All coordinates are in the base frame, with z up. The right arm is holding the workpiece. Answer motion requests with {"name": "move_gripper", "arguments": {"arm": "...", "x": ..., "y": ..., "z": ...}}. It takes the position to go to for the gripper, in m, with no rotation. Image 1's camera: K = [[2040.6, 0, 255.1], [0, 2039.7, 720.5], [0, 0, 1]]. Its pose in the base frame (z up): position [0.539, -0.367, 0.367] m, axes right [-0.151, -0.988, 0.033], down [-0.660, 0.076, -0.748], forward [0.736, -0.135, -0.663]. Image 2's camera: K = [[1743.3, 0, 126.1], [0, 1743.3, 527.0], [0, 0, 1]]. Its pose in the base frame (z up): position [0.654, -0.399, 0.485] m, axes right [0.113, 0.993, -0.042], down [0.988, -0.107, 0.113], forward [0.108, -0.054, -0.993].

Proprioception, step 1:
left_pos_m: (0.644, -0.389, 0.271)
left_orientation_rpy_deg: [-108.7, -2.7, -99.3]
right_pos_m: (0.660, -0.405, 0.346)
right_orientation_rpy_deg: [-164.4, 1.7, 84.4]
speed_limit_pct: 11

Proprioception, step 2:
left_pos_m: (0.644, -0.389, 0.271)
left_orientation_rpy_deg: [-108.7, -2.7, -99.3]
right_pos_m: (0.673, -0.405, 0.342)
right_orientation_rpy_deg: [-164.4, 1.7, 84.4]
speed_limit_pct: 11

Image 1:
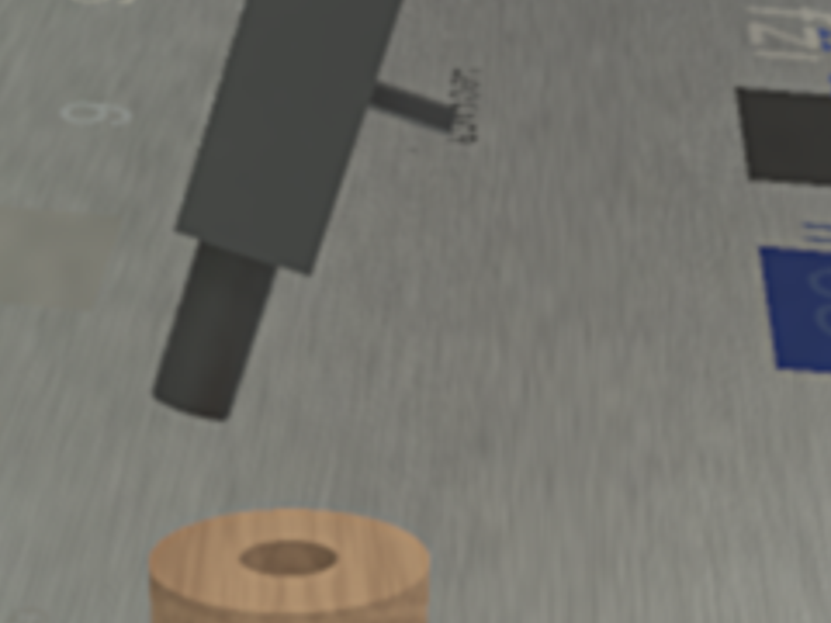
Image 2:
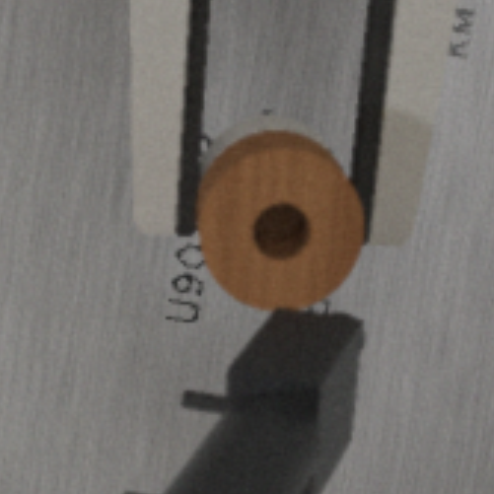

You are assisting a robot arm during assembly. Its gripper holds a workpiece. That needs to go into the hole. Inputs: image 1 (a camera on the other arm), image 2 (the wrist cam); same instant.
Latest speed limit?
11%
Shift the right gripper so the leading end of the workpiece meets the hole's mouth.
{"name": "move_gripper", "arguments": {"arm": "right", "x": 0.661, "y": -0.410, "z": 0.338}}
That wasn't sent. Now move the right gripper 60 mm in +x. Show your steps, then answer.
Now at (0.673, -0.405, 0.342)
Move by (0.060, 0.000, 0.000)
x: 0.673 + 0.060 = 0.733
y: -0.405 + 0.000 = -0.405
z: 0.342 + 0.000 = 0.342
Answer: {"name": "move_gripper", "arguments": {"arm": "right", "x": 0.733, "y": -0.405, "z": 0.342}}
